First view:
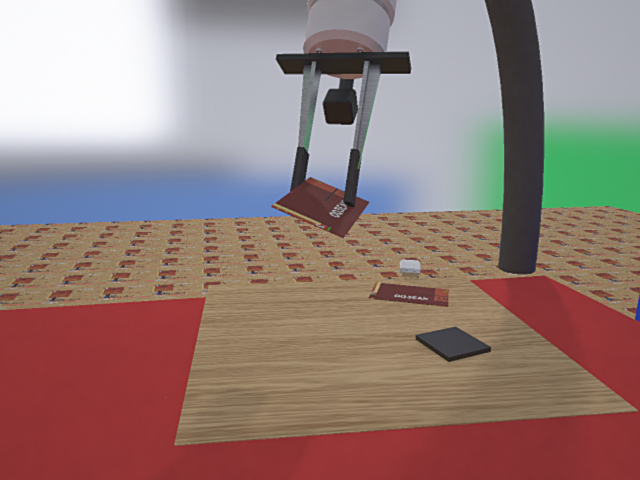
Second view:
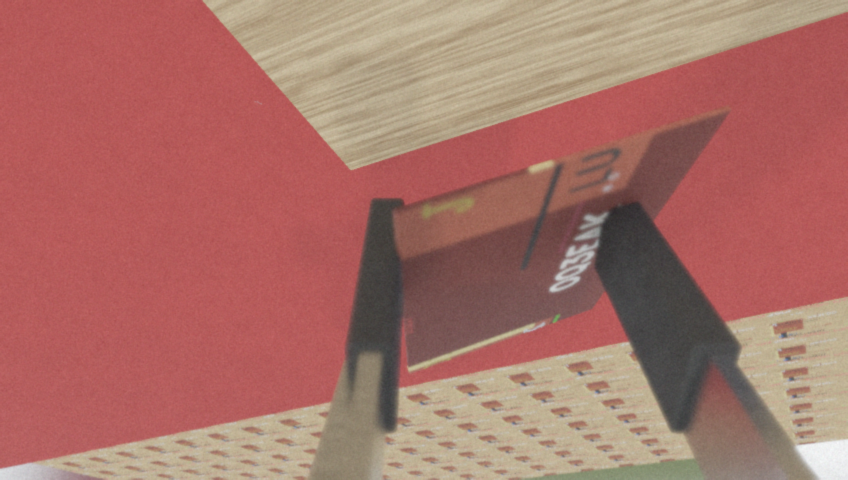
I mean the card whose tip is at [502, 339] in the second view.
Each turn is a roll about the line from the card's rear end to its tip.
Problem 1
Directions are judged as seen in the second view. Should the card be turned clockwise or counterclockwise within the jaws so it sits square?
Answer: clockwise
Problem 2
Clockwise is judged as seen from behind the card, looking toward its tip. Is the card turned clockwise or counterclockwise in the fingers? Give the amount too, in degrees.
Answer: counterclockwise, 20 degrees
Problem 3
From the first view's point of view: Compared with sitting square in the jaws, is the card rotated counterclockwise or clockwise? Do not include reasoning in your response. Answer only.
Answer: clockwise
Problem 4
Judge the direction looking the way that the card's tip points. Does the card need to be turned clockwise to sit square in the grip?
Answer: yes
